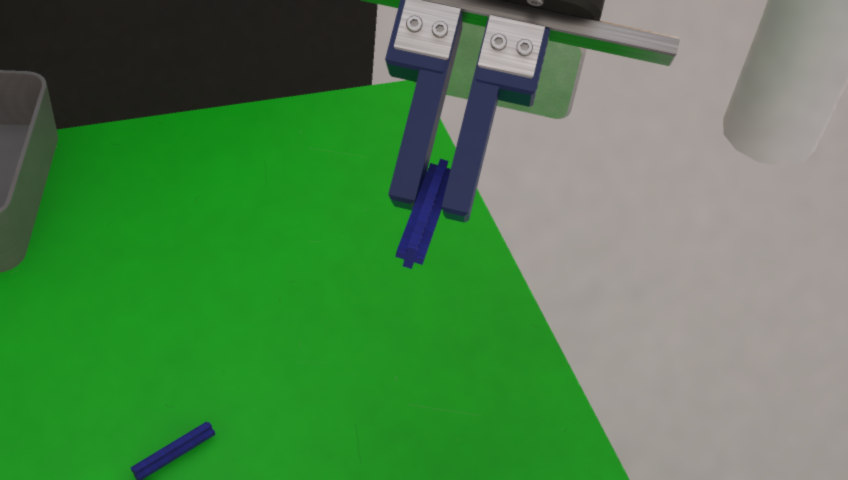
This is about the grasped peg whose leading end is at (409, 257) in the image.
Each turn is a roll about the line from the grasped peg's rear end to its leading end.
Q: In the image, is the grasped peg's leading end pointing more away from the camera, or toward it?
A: toward

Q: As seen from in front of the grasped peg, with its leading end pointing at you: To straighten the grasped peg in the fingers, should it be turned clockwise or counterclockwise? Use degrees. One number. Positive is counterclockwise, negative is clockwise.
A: 4
